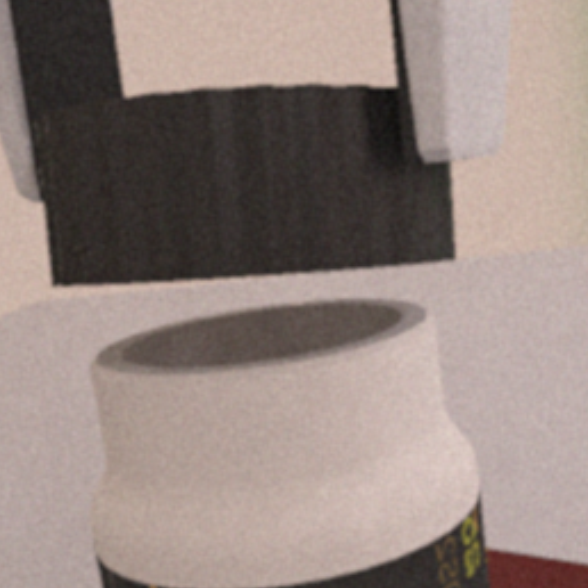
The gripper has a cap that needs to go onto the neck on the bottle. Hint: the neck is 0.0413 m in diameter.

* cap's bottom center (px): (257, 271)
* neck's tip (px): (262, 331)
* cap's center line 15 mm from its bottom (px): (247, 140)
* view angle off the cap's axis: 89°
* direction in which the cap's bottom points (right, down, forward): [0.06, 0.99, 0.12]
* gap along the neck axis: 7.6 mm
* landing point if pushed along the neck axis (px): (266, 335)
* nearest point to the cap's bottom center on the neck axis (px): (253, 269)
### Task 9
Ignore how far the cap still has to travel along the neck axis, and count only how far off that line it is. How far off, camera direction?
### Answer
2.8 mm too close to the camera.
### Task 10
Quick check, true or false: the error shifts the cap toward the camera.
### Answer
True
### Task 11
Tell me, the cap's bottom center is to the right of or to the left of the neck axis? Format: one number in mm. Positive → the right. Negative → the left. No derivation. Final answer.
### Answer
+0.4
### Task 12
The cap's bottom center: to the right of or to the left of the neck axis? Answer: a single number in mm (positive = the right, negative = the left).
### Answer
+0.4
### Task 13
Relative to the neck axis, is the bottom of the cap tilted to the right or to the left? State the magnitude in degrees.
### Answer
left, 4°
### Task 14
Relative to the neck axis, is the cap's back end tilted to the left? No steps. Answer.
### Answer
no
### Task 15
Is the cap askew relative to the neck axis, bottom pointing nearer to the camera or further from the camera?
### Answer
nearer
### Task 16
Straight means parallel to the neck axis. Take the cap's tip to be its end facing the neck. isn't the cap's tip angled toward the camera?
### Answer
yes
